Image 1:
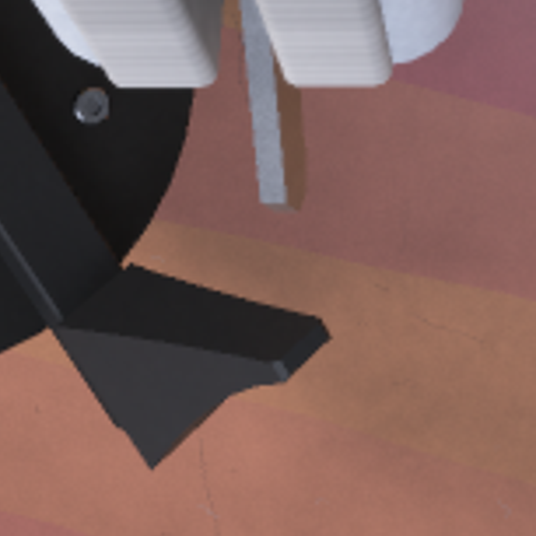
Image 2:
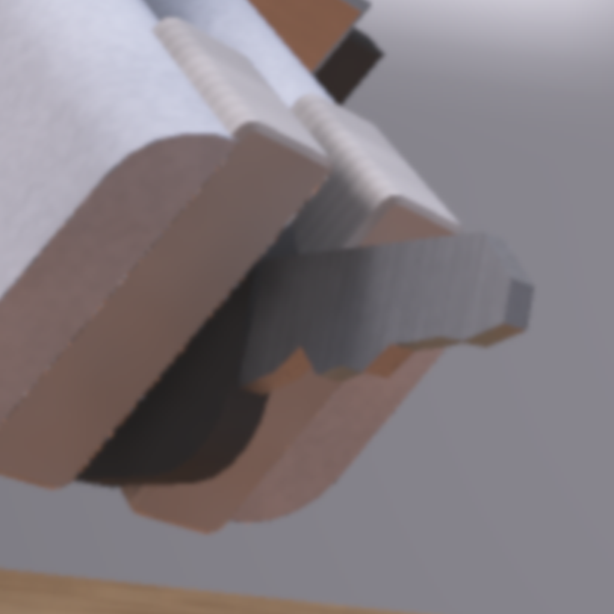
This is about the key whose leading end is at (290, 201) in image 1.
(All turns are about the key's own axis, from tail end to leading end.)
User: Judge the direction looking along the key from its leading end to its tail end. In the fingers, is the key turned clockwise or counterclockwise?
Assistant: counterclockwise

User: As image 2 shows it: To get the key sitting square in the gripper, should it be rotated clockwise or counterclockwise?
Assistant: clockwise

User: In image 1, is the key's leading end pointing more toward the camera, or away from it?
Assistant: away

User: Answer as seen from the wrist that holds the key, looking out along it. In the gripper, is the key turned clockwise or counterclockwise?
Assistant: clockwise
